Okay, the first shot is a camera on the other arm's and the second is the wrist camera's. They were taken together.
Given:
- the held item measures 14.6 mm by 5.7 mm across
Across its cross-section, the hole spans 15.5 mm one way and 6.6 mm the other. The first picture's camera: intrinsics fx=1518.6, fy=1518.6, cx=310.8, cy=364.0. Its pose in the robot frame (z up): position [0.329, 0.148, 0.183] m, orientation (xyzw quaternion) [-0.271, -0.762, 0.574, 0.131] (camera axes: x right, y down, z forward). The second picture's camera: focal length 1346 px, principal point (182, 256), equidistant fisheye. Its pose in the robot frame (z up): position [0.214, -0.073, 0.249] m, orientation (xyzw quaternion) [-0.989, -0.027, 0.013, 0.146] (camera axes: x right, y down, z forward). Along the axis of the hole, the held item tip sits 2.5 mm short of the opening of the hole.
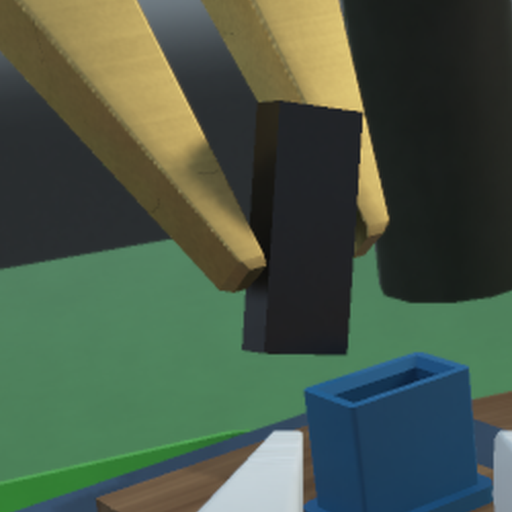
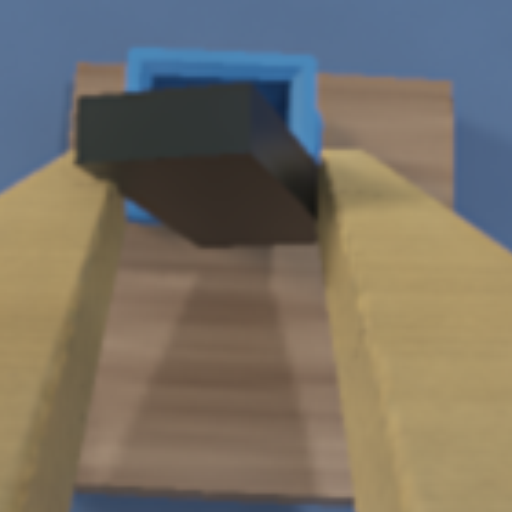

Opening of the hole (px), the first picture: (386, 378)
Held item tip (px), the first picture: (294, 352)
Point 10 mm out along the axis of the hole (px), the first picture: (379, 309)
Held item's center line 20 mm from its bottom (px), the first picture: (303, 213)
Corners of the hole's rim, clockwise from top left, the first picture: (327, 388), (415, 359), (444, 368), (355, 398)
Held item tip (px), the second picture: (269, 218)
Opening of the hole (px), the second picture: (220, 100)
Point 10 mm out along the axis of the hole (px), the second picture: (221, 61)
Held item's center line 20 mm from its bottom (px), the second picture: (215, 170)
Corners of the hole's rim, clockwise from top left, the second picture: (151, 70), (292, 76), (290, 132), (147, 125)
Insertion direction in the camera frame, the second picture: [0.02, 0.29, 0.96]
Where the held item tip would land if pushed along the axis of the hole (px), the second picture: (268, 226)
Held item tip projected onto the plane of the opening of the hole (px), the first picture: (296, 369)
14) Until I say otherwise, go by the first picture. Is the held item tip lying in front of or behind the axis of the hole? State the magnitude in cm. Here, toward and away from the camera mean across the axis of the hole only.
Behind, 0.86 cm
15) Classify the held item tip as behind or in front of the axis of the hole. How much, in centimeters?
Behind, 0.86 cm
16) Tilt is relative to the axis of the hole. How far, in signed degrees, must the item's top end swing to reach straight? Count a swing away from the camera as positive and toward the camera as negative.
-14°
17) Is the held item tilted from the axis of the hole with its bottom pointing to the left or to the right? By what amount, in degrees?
Left, 10°
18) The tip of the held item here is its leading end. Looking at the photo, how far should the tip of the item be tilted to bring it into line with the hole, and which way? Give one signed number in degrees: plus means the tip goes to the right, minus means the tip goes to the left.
10°
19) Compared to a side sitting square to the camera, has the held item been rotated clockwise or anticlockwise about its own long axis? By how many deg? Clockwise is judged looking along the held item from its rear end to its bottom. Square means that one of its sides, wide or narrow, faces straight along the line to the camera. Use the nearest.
Anticlockwise, 35°
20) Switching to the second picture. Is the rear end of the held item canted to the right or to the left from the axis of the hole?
Left
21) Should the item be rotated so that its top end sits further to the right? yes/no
yes
